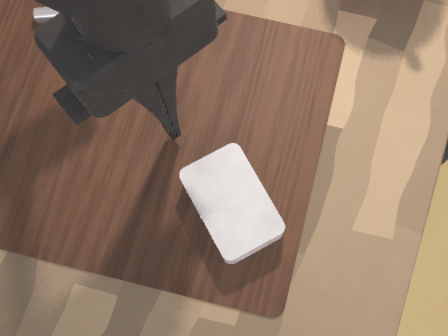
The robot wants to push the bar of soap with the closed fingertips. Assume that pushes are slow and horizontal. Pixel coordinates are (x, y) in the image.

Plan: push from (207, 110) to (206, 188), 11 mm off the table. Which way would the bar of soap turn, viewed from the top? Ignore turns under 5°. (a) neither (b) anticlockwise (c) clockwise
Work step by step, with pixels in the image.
In the image, it goes mostly down.
The center of mass is at (232, 203).
The push's line passes left of the center of mass.
Pushing down, left of the center of mass, turns it counterclockwise.
Answer: b
